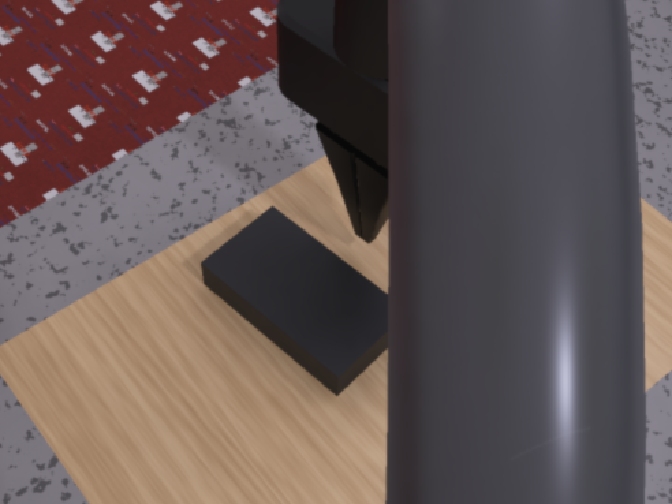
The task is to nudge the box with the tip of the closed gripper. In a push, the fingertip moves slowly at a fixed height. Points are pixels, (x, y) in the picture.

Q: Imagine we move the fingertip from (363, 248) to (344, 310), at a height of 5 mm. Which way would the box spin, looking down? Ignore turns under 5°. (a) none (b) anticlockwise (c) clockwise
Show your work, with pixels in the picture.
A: In the picture, it goes mostly down.
The center of mass is at (303, 297). Projected to the push's height, it's at (303, 303).
The push's line passes right of the center of mass.
Pushing down, right of the center of mass, turns it clockwise.
Answer: c
